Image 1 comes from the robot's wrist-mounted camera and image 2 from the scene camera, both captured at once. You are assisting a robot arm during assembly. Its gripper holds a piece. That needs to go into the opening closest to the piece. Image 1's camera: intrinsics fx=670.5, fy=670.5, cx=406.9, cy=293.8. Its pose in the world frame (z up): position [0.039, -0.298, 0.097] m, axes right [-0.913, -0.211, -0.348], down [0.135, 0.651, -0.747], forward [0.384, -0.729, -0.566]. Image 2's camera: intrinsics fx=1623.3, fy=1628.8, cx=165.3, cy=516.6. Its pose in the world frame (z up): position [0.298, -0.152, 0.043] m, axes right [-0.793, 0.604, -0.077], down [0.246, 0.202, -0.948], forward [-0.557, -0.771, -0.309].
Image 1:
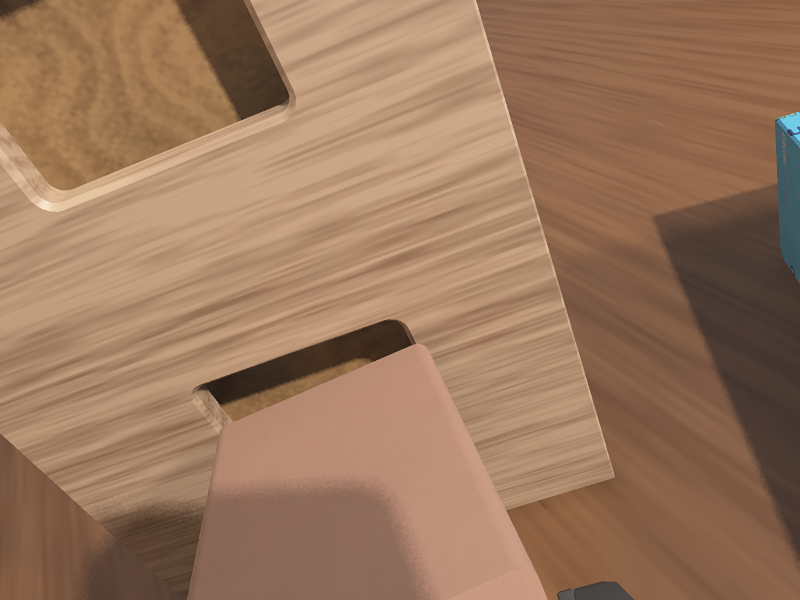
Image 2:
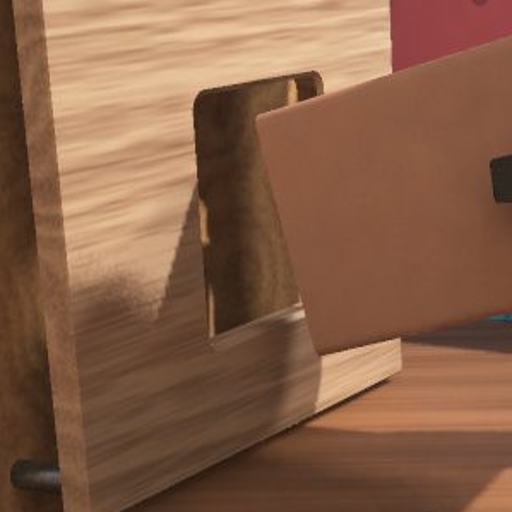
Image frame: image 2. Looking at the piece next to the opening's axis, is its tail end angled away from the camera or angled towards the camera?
Away
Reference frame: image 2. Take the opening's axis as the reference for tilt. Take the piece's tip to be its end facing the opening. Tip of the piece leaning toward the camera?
Yes
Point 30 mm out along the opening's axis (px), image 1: (338, 562)
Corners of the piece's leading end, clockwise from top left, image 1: (214, 430), (424, 339), (495, 509), (308, 590)
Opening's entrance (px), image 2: (268, 207)
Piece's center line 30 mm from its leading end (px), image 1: (383, 584)
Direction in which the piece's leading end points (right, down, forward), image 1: [-0.16, -0.32, 0.93]
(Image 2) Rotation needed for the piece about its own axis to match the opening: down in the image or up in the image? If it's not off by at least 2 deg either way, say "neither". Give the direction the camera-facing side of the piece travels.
neither
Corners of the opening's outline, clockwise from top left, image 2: (195, 97), (320, 74), (330, 300), (212, 348)
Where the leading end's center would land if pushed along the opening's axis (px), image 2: (279, 223)
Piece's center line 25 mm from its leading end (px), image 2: (460, 188)
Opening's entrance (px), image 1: (338, 429)
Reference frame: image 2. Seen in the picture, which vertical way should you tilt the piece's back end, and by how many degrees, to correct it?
Down, 15°
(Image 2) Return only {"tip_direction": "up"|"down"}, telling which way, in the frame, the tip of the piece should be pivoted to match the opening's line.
{"tip_direction": "up"}
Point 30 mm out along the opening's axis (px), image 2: (420, 208)
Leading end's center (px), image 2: (326, 224)
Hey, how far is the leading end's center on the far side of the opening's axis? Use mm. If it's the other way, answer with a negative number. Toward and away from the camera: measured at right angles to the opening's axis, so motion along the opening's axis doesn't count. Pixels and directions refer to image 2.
4
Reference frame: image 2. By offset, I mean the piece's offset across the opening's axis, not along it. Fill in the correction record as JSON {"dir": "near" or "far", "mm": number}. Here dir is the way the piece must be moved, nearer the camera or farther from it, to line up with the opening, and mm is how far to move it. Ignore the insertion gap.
{"dir": "near", "mm": 4}
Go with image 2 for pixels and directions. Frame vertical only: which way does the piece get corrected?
Toward the top
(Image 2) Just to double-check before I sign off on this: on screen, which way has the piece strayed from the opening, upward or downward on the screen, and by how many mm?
Downward, 3 mm
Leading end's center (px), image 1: (363, 472)
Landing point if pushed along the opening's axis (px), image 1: (362, 434)
